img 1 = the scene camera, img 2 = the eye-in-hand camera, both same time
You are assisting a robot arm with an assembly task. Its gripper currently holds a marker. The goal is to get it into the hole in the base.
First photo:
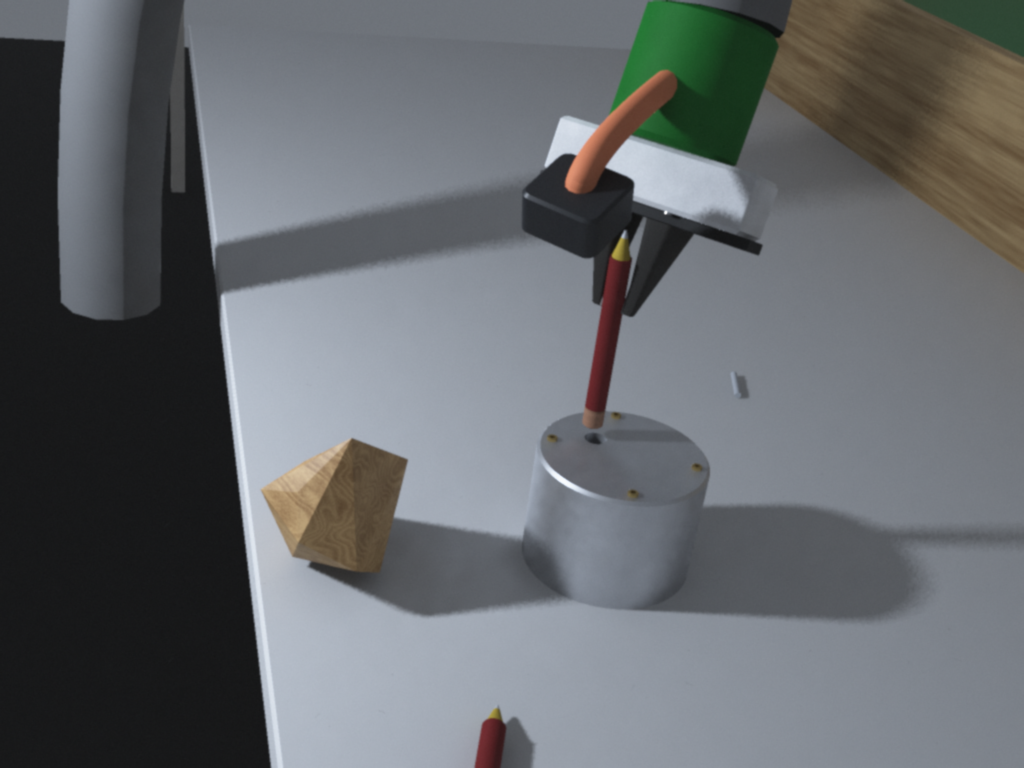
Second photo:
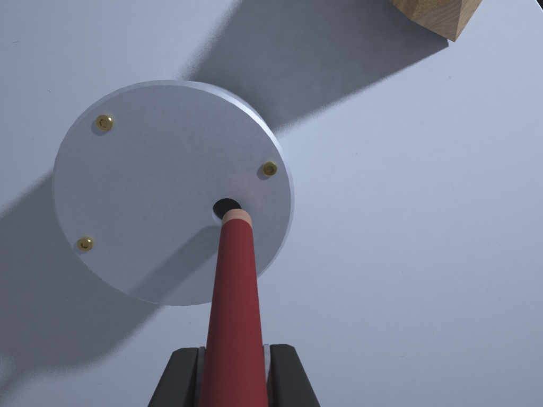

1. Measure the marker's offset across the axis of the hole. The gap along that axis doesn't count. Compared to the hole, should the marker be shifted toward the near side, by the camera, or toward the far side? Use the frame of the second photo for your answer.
Toward the near side, 1 mm.
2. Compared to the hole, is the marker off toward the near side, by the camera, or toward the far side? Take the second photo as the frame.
Toward the far side, 1 mm.
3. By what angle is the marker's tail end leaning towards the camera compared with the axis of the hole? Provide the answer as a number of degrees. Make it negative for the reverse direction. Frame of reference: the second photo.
0
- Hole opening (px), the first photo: [595, 438]
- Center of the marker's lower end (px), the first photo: [592, 424]
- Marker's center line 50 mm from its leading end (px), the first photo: [606, 344]
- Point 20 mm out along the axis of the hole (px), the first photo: [600, 407]
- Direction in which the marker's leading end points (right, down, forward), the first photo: [-0.12, 0.87, 0.48]
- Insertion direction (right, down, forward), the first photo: [-0.12, 0.87, 0.48]
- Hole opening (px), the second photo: [227, 212]
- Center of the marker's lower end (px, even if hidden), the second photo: [236, 221]
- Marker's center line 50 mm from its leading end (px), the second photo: [235, 293]
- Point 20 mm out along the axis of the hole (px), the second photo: [225, 231]
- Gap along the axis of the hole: 6 mm
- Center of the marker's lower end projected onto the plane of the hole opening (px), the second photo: [236, 215]
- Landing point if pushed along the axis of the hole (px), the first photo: [590, 434]
